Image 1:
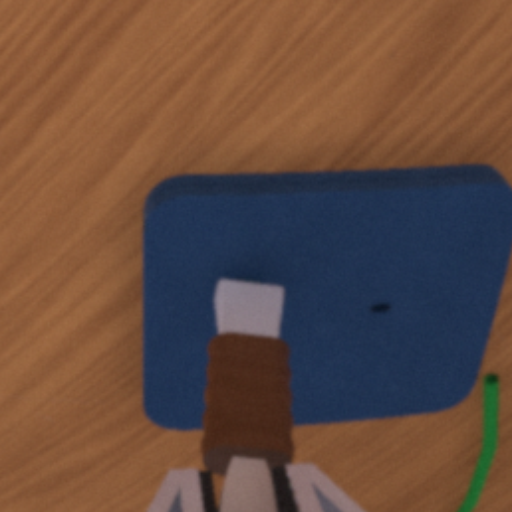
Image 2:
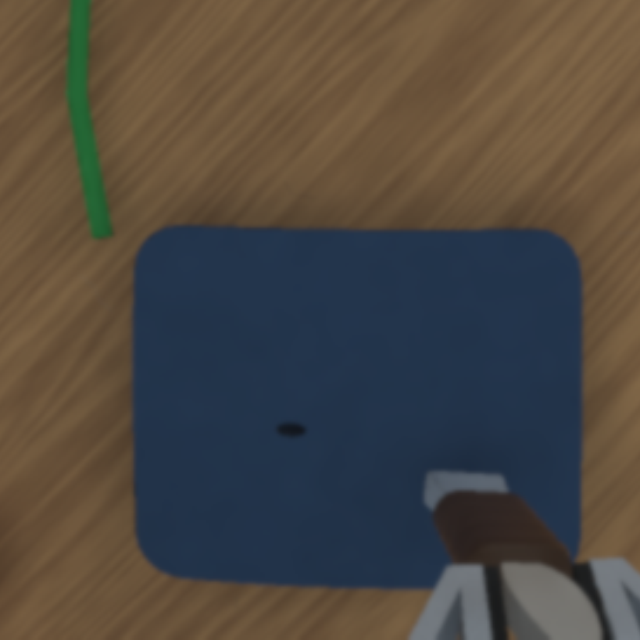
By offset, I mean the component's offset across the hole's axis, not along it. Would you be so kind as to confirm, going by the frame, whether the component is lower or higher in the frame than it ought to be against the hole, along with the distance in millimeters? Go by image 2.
Lower, 10 mm

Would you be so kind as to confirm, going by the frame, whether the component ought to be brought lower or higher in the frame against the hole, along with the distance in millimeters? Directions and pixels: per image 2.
Higher, 10 mm

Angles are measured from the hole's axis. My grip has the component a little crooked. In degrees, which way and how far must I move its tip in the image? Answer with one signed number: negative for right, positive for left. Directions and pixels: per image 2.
-6°

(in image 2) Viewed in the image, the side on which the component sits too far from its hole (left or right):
Right

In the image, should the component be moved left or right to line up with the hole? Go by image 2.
Left
